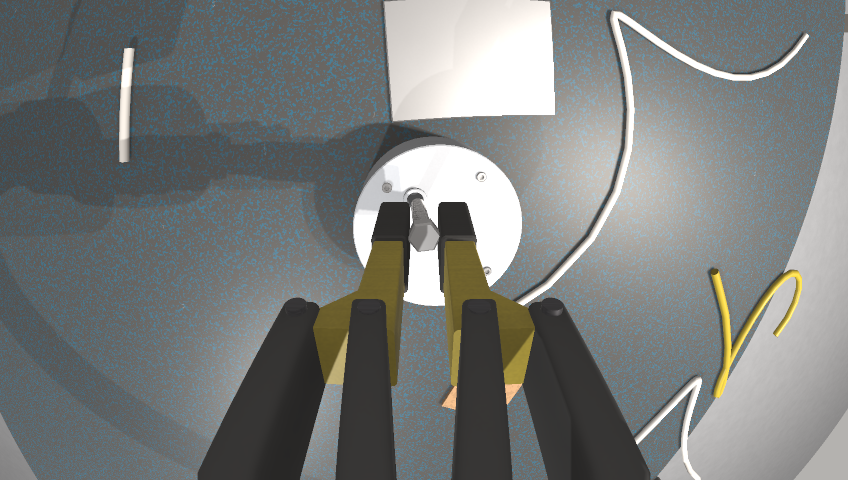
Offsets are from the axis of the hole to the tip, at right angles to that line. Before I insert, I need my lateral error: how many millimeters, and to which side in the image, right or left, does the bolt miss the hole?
0.7 mm, right
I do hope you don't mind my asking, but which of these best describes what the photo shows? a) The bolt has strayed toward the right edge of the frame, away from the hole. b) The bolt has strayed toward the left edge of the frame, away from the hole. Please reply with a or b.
a
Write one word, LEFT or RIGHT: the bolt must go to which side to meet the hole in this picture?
LEFT
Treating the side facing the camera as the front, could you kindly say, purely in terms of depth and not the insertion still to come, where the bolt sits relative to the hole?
Behind it
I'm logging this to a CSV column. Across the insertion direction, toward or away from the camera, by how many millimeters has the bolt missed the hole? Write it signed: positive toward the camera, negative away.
-1.1
